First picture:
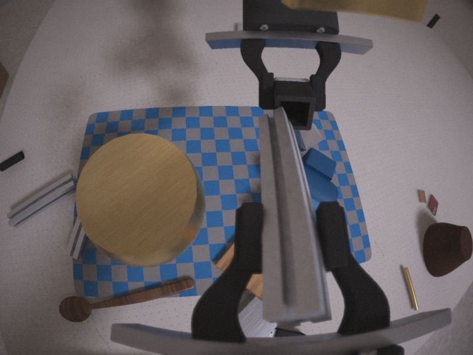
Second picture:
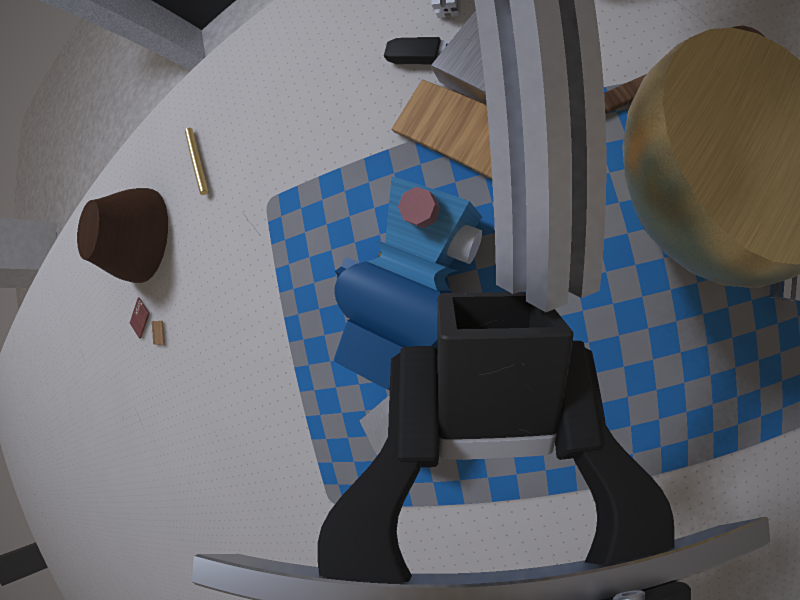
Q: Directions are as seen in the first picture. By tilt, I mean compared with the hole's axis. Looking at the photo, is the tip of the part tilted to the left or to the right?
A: To the left.
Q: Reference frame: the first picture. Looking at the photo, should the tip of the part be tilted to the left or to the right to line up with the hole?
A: To the right.
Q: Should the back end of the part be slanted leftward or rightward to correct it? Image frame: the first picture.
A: It should be slanted leftward.
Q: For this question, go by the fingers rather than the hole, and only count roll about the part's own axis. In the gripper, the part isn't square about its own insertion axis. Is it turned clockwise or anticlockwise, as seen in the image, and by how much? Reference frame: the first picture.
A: anticlockwise, 28°
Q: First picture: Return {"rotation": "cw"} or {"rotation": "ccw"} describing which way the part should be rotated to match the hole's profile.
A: {"rotation": "cw"}
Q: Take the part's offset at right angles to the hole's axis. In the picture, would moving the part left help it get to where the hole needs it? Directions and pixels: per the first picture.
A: No
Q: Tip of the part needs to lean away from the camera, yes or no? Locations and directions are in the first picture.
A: No
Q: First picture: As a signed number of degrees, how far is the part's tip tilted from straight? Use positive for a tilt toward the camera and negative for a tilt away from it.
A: -6°
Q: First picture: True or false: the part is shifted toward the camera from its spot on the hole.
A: False
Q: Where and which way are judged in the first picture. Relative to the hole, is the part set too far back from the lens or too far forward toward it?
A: Too far back from the lens, 2.4 mm.
